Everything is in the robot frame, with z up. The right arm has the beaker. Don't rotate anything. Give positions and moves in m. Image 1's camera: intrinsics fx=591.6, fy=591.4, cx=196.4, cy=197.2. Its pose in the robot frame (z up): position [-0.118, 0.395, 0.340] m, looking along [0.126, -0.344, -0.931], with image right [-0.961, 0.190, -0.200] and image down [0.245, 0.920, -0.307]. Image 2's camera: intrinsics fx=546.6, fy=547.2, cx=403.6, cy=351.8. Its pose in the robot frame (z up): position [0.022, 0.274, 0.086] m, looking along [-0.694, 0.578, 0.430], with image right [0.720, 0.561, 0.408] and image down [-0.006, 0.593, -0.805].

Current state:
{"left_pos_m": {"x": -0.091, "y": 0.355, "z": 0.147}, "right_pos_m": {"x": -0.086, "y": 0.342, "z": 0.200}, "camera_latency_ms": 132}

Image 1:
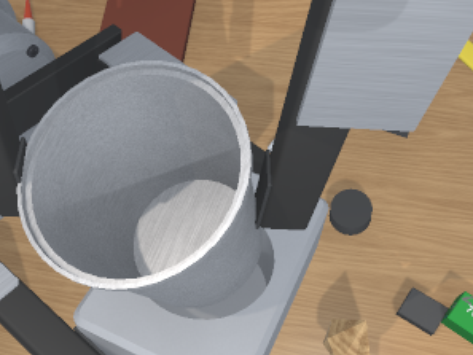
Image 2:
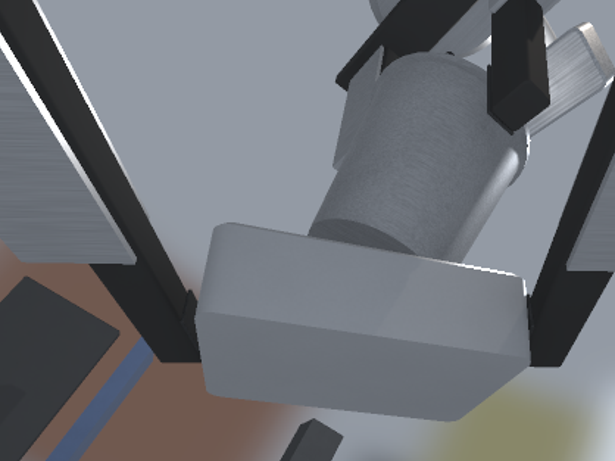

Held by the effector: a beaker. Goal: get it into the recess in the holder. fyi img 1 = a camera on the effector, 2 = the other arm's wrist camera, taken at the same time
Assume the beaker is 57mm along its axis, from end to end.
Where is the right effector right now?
{"x": -0.086, "y": 0.342, "z": 0.200}
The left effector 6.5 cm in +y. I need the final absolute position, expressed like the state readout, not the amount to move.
{"x": -0.091, "y": 0.420, "z": 0.147}
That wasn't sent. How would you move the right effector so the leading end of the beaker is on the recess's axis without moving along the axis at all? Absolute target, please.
{"x": -0.089, "y": 0.343, "z": 0.199}
